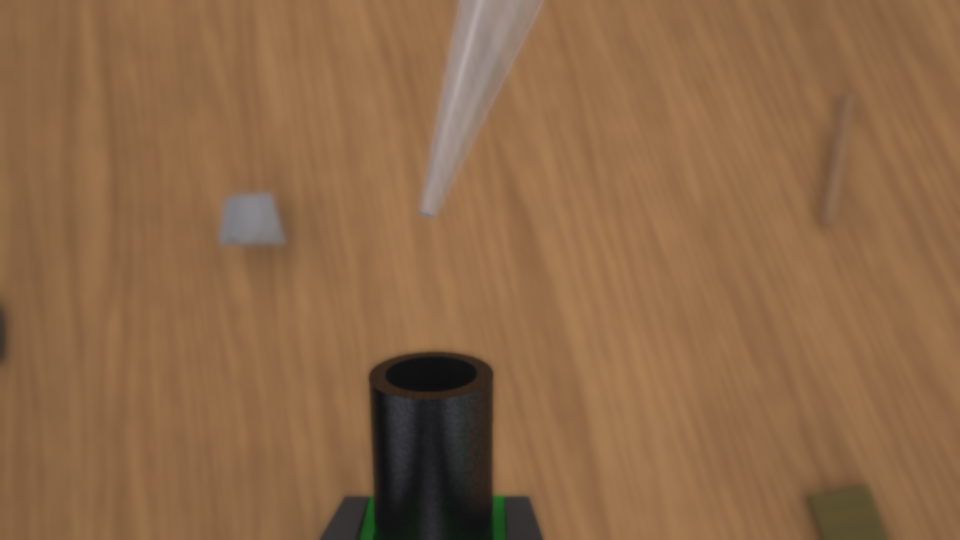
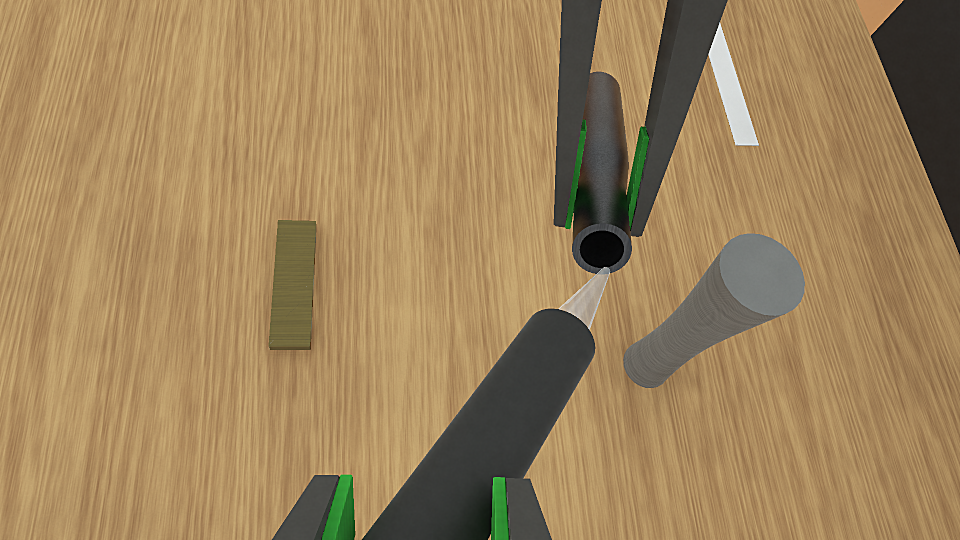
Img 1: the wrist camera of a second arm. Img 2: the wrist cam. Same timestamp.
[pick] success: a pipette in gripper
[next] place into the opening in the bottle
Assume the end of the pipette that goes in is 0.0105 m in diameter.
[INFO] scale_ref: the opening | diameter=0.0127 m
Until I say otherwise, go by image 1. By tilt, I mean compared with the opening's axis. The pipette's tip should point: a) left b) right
b

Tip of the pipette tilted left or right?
Left

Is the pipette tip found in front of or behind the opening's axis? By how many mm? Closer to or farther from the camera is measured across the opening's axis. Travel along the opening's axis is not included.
In front, 7.4 mm
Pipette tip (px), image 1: [427, 214]
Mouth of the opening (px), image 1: [431, 373]
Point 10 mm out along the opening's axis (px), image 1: [430, 302]
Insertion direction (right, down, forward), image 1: [0.00, 0.97, 0.24]
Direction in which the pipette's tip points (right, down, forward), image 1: [-0.33, 0.92, 0.21]
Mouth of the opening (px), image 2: [601, 249]
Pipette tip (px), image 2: [606, 270]
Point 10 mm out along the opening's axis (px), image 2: [602, 267]
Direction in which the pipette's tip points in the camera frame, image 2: [0.46, -0.47, 0.75]
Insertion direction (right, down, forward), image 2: [0.13, -0.53, 0.84]
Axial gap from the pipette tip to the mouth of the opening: 23.0 mm
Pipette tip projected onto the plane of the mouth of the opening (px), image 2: [604, 227]
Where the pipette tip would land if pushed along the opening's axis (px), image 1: [430, 395]

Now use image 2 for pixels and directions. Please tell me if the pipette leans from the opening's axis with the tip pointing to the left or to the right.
Right

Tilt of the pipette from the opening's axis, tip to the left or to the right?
Right
